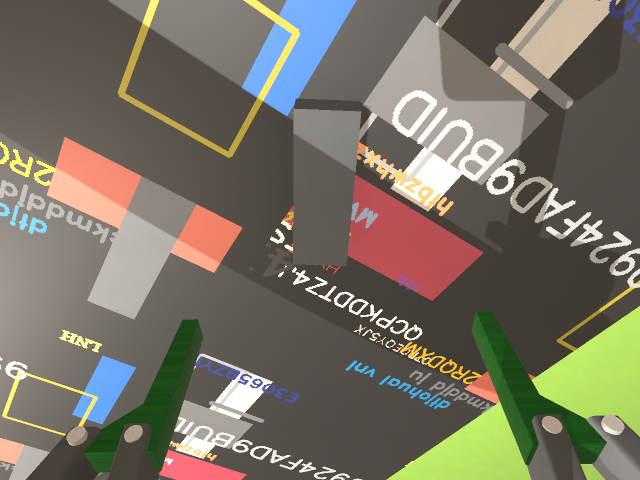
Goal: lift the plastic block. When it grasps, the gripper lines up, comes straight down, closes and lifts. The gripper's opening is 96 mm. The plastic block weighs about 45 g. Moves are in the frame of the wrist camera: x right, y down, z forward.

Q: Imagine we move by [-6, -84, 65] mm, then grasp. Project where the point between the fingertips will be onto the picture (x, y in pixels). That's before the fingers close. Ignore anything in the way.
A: [319, 133]

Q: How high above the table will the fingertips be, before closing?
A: 7 mm

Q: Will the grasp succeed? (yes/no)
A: yes

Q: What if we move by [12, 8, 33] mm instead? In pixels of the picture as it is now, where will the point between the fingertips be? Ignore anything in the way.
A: [359, 327]

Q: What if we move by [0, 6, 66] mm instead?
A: [330, 311]

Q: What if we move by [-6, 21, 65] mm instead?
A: [319, 340]

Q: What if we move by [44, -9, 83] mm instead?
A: [410, 277]

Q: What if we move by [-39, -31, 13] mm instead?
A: [231, 238]

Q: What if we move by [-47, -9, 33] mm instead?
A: [222, 288]

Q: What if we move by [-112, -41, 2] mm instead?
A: [21, 208]

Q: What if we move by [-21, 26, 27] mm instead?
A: [283, 373]
